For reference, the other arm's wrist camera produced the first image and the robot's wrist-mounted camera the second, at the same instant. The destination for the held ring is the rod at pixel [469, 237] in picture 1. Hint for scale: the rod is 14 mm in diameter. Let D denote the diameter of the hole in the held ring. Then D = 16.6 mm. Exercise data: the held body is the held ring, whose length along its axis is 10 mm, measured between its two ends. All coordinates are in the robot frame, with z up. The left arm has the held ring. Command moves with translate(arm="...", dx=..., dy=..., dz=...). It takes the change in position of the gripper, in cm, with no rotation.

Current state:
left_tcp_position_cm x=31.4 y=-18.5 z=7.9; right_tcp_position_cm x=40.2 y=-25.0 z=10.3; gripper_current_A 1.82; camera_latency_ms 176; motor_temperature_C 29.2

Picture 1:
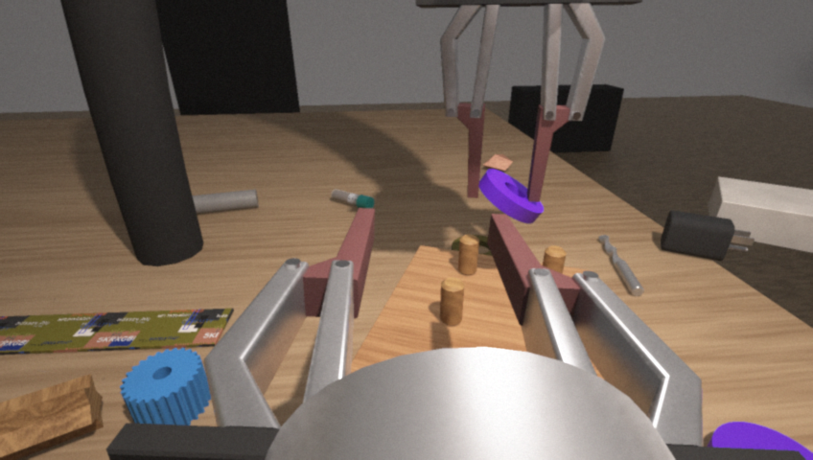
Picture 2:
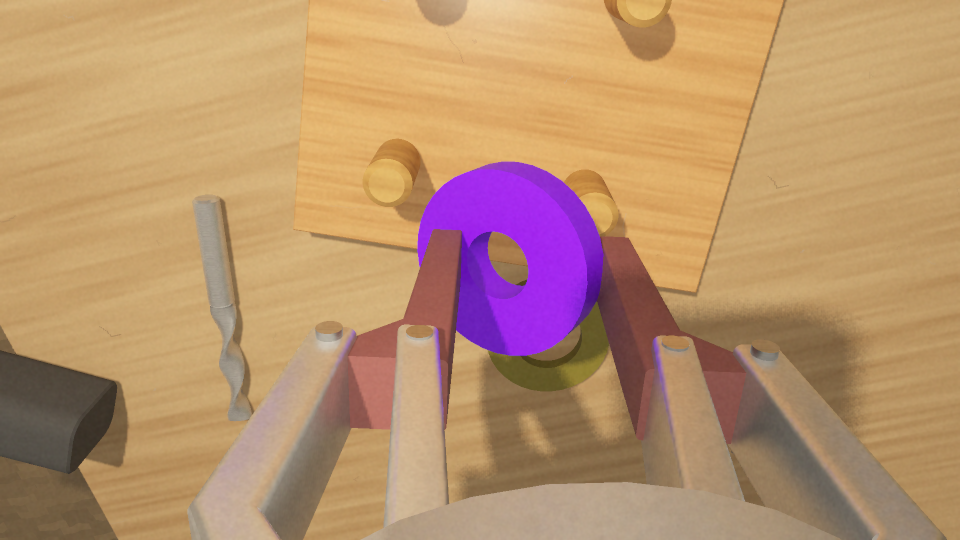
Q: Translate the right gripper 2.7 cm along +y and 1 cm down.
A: translate(arm="right", dx=0.0, dy=2.7, dz=-1.0)

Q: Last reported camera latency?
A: 176 ms
